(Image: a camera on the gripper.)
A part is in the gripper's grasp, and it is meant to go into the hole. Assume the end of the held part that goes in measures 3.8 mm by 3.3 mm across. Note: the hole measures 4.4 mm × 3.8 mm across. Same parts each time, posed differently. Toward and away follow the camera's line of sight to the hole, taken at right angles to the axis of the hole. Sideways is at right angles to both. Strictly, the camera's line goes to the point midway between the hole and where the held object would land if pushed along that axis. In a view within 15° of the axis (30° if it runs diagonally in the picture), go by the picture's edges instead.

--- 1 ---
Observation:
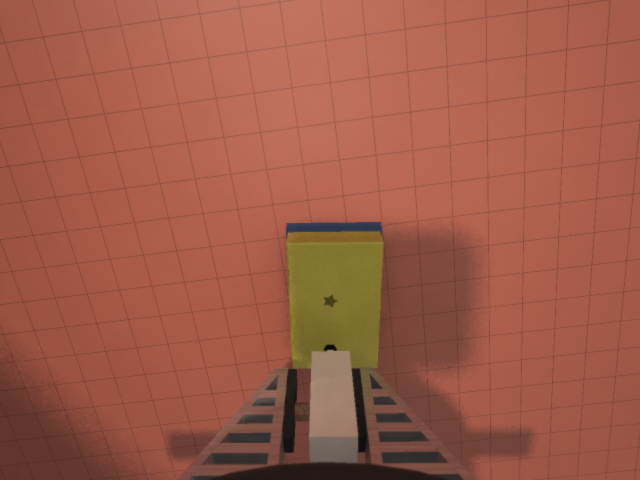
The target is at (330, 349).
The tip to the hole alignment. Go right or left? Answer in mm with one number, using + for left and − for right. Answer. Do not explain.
0
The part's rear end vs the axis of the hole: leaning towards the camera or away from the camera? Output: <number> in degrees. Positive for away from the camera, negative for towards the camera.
0
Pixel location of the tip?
(330, 354)

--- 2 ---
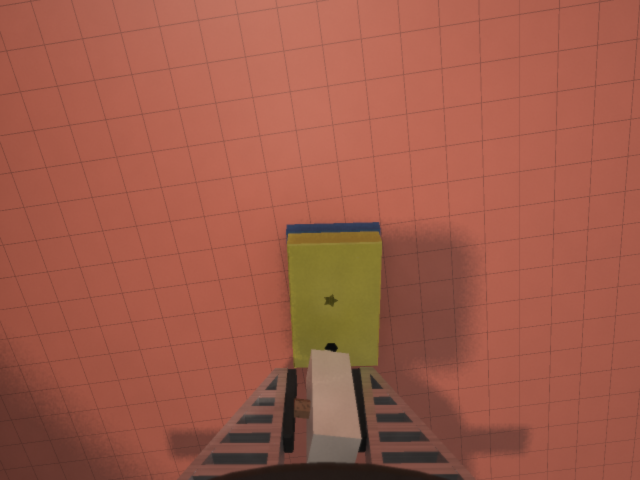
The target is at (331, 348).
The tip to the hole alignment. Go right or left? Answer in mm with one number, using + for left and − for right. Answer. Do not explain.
-2
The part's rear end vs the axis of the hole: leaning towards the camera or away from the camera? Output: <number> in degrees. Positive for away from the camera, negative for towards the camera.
0
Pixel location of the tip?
(326, 354)

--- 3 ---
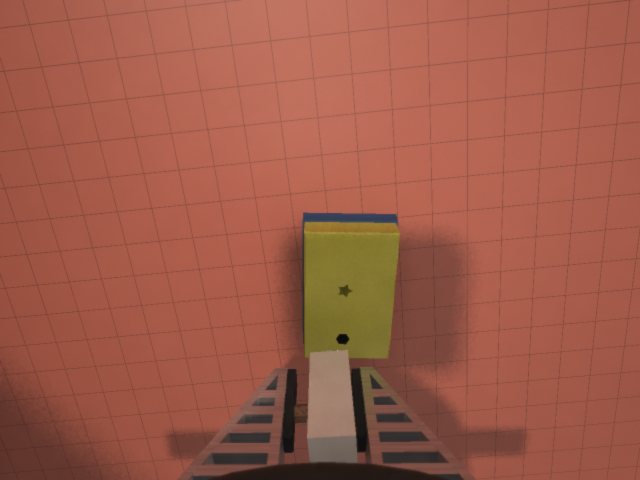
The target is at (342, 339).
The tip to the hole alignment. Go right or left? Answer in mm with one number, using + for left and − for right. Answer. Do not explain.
-4
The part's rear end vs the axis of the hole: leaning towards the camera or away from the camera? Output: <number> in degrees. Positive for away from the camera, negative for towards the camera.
0
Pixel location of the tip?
(329, 354)

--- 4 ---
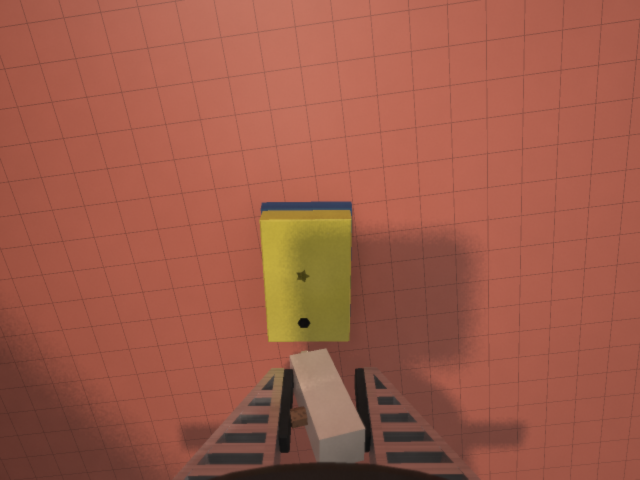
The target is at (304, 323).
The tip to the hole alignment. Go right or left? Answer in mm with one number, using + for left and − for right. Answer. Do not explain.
1
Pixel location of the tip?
(304, 355)

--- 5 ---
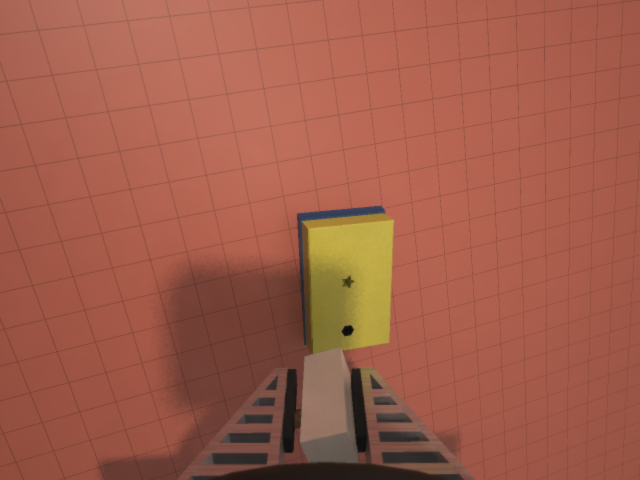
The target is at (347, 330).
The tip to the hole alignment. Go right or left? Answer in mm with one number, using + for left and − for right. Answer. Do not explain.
-9
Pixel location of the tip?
(327, 354)
